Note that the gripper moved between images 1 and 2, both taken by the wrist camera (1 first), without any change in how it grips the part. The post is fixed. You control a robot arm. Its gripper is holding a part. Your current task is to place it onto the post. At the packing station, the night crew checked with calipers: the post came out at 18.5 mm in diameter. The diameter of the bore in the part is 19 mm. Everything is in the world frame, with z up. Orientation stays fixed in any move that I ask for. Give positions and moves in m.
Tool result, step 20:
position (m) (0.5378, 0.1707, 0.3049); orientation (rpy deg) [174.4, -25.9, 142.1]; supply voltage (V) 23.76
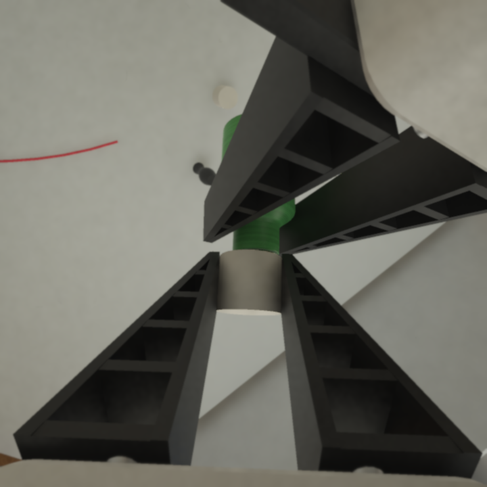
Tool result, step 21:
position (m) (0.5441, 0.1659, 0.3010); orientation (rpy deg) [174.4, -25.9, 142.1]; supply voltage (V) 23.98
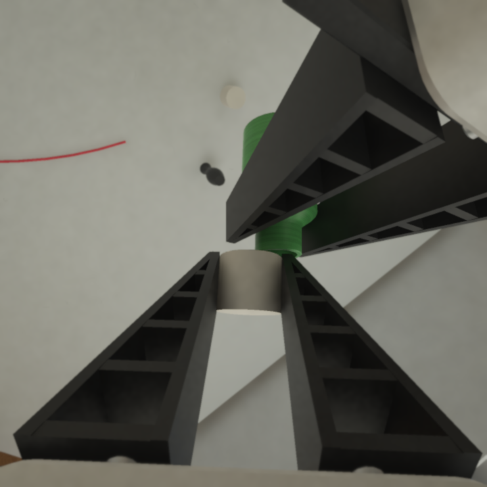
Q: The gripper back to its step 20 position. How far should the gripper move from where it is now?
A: (-0.0063, 0.0048, 0.0039)
